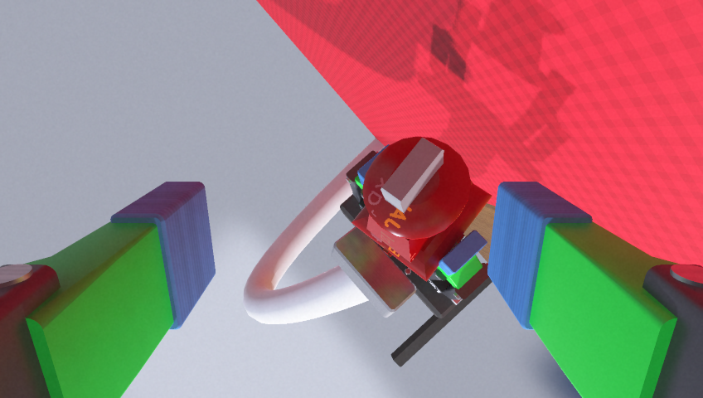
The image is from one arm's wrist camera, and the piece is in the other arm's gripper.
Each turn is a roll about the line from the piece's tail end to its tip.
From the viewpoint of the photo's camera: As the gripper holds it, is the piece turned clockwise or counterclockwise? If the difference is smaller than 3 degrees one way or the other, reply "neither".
counterclockwise
